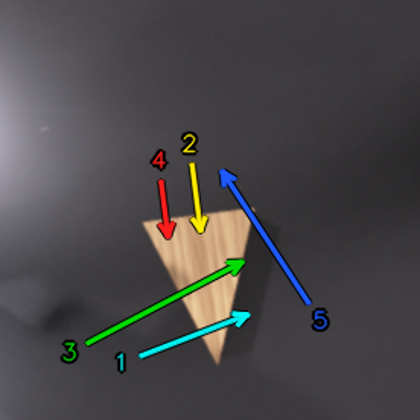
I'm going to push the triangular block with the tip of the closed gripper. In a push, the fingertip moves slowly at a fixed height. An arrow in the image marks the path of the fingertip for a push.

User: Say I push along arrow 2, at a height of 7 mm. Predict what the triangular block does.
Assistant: It slides along with almost no turn.
